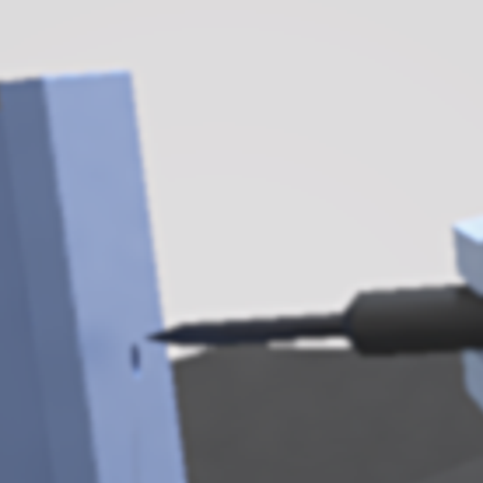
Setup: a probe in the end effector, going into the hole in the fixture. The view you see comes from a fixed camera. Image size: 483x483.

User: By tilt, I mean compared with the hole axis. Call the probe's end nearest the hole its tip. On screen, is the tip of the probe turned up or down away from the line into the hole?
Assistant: up
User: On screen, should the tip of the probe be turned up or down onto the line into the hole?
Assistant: down
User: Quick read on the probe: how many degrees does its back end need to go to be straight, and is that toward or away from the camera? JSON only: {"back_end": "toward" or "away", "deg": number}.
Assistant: {"back_end": "away", "deg": 8}
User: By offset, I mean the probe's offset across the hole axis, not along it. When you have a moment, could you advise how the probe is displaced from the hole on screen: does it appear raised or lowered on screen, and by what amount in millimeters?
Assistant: Raised, 2.9 mm
